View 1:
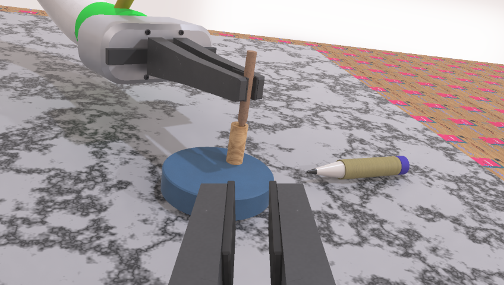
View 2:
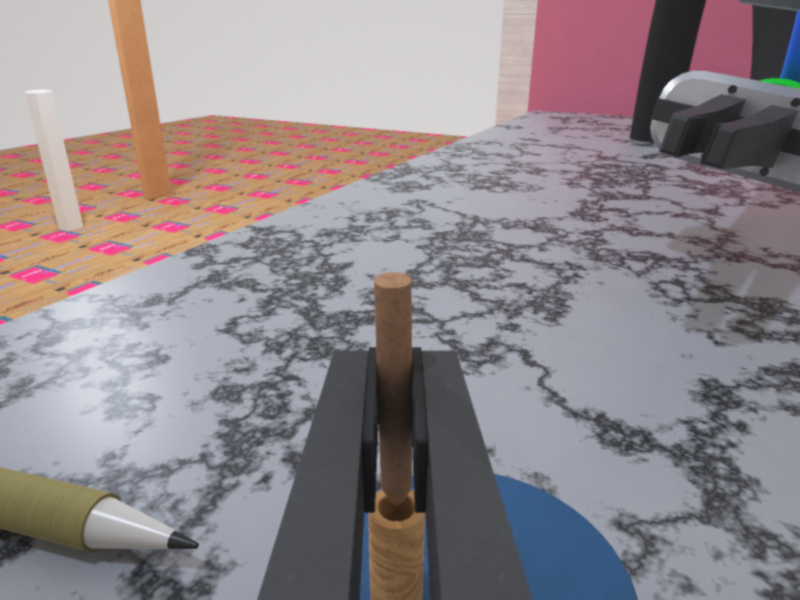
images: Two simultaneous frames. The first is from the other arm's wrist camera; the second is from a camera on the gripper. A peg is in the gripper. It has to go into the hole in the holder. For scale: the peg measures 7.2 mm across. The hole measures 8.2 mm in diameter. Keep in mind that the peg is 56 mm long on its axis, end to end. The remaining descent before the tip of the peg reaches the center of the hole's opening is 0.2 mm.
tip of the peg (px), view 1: (241, 125)
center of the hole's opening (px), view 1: (239, 124)
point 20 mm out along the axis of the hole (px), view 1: (243, 99)
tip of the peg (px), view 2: (396, 498)
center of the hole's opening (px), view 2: (396, 506)
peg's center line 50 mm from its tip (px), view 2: (393, 308)
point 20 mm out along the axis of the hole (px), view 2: (396, 436)
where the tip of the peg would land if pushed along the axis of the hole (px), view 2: (396, 499)
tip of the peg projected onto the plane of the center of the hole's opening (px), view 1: (241, 125)

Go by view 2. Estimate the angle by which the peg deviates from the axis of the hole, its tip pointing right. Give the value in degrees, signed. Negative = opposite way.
1

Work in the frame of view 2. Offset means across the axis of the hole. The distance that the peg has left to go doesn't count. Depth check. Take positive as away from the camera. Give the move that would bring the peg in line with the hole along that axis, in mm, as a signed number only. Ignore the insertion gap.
-2.3

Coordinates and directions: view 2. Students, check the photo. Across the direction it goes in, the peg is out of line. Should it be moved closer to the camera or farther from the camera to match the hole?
Closer

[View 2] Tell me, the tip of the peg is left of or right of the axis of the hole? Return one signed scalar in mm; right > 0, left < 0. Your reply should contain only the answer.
0.0

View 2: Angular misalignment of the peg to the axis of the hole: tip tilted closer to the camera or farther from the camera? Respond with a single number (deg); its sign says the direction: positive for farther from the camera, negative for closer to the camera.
2

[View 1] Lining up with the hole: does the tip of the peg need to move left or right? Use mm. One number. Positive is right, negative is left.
-1.5

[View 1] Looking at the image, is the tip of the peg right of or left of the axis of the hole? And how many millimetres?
right, 1.5 mm

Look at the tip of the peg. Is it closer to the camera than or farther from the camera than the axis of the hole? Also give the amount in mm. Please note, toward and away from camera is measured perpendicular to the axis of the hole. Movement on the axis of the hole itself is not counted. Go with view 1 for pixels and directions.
closer, 1.7 mm

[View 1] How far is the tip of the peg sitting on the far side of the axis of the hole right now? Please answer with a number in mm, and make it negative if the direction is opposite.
-1.7
